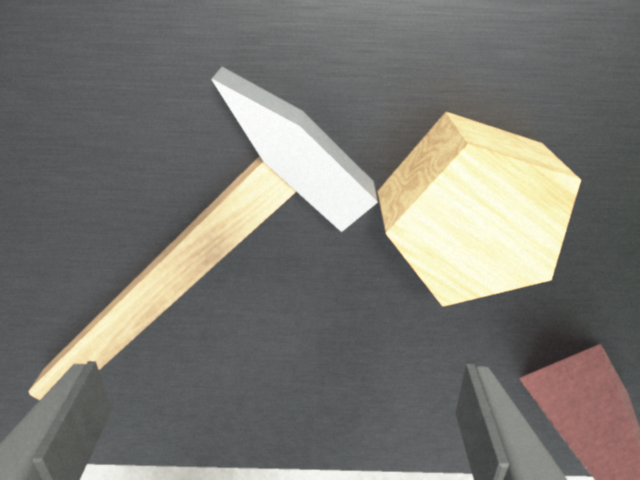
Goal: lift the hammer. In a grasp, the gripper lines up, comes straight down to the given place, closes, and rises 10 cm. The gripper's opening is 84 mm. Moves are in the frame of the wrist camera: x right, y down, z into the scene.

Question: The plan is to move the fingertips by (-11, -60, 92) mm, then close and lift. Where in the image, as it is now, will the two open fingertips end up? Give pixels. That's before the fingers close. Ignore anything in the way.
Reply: (174, 180) and (371, 181)

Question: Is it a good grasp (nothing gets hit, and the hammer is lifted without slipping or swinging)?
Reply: No
